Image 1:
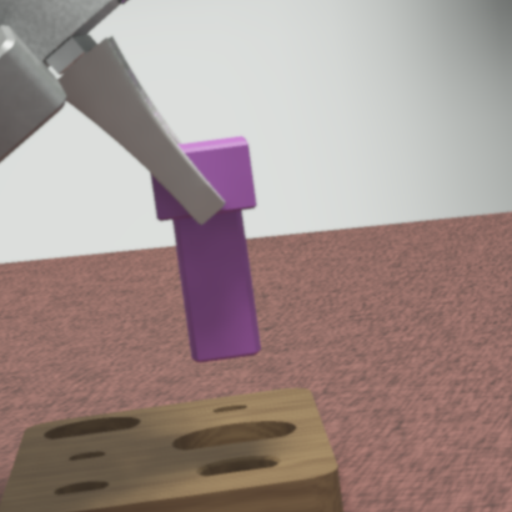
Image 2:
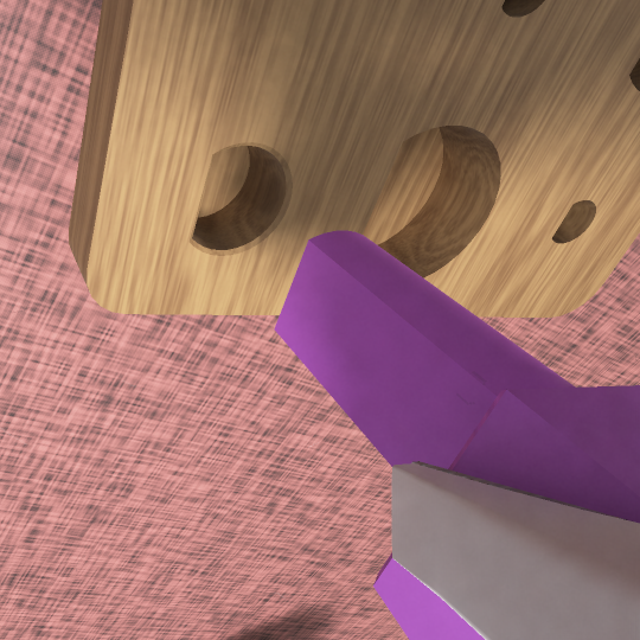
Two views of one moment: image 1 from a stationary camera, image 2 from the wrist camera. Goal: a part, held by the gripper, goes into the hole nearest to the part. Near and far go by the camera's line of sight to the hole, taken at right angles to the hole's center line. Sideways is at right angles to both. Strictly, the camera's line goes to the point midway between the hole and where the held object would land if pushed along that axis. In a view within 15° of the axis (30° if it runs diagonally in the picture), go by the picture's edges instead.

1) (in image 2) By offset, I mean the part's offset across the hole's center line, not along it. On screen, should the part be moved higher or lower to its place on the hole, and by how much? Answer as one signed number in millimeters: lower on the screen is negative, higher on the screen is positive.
+0.9 mm
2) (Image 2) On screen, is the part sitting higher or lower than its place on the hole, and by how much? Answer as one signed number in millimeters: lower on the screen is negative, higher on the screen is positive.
-0.9 mm
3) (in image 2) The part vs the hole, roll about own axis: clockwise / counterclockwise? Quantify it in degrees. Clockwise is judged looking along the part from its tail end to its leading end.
0 deg
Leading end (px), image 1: (226, 356)
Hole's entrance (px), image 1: (238, 466)
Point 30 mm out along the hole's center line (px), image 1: (225, 370)
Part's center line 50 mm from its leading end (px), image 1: (204, 194)
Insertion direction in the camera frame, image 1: [0.13, 0.98, 0.17]
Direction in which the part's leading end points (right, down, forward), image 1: [0.13, 0.98, 0.16]
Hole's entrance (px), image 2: (236, 202)
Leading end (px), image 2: (318, 284)
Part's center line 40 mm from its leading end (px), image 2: (500, 452)
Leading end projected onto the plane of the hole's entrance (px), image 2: (234, 206)
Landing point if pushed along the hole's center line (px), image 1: (241, 465)
